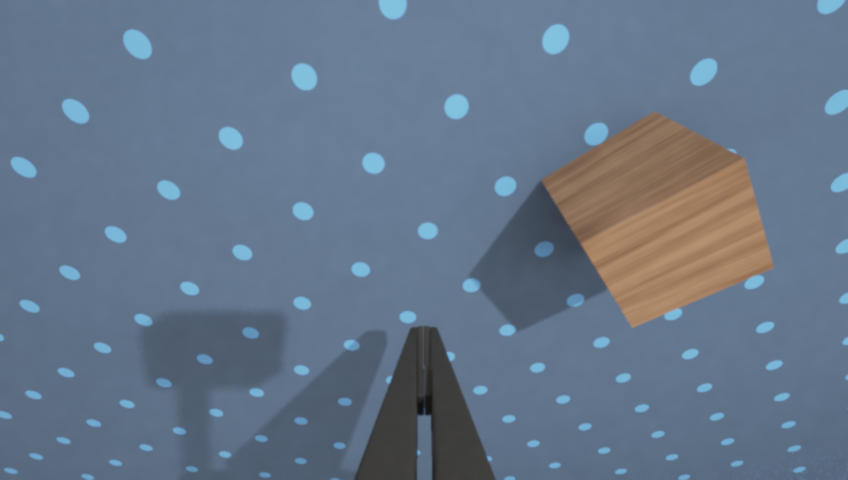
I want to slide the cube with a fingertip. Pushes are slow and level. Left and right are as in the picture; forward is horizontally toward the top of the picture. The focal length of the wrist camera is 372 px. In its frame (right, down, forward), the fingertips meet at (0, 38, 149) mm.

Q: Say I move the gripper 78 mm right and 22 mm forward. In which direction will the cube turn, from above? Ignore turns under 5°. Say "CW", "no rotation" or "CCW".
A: CCW
